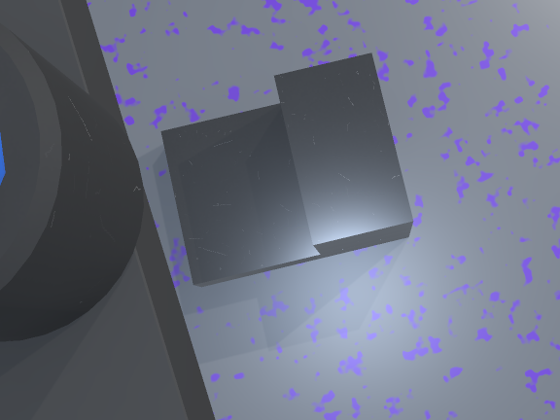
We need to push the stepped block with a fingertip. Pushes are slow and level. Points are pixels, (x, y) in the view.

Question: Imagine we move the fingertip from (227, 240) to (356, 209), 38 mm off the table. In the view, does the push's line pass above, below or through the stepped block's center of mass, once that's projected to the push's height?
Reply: Below it

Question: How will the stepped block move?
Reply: It slides, and turns counterclockwise by about 25° (seen from above).
